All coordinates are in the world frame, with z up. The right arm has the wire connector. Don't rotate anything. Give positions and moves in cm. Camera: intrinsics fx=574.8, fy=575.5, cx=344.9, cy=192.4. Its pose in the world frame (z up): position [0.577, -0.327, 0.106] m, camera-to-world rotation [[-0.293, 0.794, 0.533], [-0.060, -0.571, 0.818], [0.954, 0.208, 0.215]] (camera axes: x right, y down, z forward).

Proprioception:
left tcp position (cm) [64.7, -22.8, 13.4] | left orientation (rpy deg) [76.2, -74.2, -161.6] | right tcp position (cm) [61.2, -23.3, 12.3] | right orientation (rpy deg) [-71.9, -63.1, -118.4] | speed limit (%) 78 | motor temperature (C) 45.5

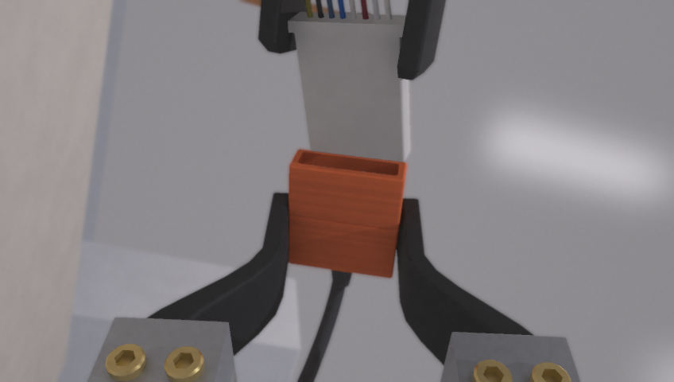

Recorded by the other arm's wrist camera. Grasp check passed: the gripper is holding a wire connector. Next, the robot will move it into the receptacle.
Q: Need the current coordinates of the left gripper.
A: [64.7, -22.8, 13.4]
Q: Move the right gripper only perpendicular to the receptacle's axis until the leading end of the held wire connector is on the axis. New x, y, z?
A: [61.2, -23.2, 12.1]
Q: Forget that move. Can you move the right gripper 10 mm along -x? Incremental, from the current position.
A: [-1.0, 0.0, 0.0]
